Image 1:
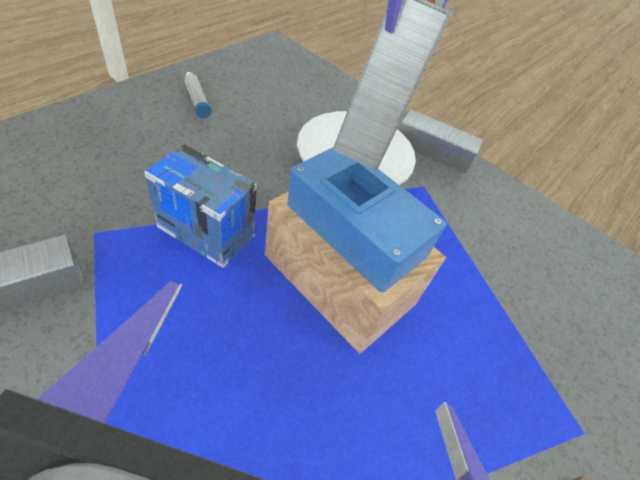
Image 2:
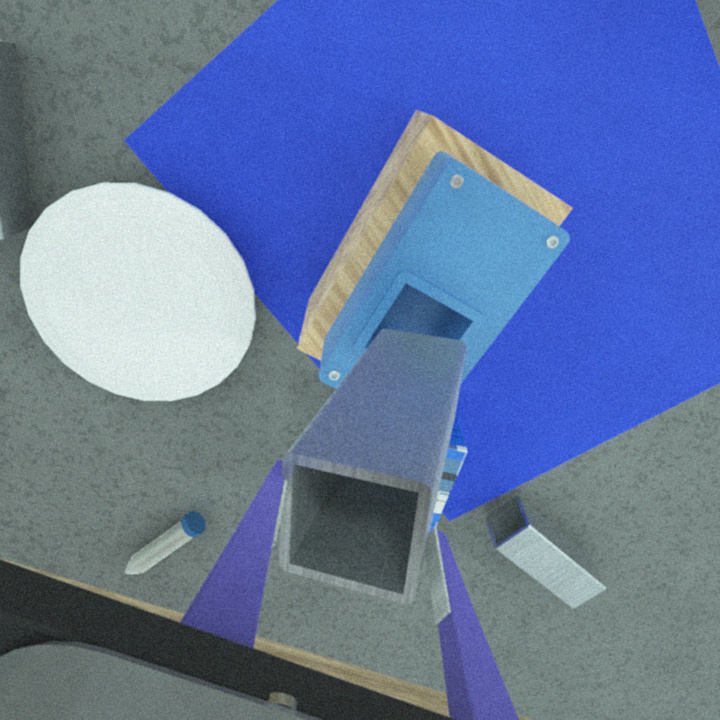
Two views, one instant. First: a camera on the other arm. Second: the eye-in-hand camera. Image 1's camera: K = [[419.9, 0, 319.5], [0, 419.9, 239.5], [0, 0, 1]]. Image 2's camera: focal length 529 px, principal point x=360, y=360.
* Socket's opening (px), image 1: x=358, y=183
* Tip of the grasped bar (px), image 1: x=359, y=151
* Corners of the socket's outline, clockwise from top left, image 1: x=326, y=178, x=357, y=161, x=389, y=187, x=358, y=206
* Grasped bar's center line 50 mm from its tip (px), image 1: x=393, y=73
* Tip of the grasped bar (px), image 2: x=417, y=374
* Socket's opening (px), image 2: x=418, y=334
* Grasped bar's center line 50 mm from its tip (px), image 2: x=387, y=443
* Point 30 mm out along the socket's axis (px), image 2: x=426, y=371
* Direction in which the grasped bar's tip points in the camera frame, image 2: [0.26, -0.34, 0.91]
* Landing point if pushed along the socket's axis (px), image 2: x=411, y=345
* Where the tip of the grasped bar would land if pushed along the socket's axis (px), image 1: x=352, y=178

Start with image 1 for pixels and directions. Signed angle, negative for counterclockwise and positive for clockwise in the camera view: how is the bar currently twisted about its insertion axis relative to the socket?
-26°

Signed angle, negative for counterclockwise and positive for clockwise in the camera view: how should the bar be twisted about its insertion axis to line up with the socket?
26°

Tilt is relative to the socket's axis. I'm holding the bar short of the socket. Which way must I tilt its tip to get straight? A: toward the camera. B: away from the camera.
B

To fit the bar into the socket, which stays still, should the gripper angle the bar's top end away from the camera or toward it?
Angle the top end 15 degrees toward the camera.

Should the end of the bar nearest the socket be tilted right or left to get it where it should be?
right

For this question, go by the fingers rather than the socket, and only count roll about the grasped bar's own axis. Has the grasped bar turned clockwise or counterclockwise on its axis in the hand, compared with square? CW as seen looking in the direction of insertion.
Counterclockwise

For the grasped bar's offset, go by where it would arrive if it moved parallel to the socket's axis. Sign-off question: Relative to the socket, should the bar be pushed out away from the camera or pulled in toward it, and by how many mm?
In toward the camera, 2.5 mm

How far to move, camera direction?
2.5 mm toward the camera.

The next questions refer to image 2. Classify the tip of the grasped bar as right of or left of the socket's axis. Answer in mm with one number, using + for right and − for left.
-3.3

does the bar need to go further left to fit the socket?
no
